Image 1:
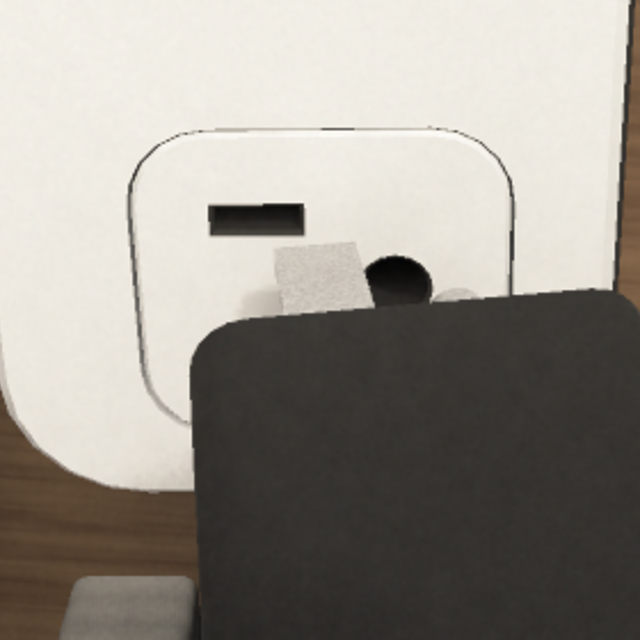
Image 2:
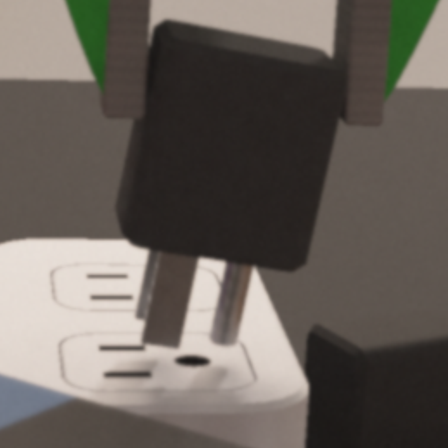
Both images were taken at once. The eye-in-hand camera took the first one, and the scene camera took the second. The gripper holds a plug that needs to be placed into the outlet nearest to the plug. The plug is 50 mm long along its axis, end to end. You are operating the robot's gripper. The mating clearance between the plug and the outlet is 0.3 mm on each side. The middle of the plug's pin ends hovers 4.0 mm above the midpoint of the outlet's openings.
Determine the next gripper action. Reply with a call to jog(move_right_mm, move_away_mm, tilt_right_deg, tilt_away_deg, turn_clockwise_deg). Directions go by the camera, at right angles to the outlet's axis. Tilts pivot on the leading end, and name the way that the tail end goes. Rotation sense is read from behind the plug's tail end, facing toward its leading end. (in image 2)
jog(-4.7, -0.3, -9, -1, 0)
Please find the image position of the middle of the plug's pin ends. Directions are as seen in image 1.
(381,317)
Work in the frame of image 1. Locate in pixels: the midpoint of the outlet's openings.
(323,289)
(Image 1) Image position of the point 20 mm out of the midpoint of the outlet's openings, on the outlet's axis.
(312,437)
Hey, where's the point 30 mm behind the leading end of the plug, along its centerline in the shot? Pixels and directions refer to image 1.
(458,575)
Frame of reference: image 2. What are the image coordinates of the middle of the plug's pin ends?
(187,338)
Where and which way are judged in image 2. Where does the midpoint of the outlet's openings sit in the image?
(156,361)
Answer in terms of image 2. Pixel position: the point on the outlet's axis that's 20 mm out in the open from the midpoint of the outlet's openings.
(163,243)
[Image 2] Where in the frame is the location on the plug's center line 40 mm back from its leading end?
(238,103)
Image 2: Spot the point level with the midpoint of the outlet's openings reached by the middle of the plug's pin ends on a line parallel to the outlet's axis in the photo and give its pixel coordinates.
(185,361)
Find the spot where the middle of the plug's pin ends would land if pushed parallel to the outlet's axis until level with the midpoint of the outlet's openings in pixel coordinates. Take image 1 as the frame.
(381,291)
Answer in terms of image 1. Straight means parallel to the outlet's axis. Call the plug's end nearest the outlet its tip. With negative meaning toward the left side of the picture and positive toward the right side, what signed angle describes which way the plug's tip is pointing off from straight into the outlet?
-9°
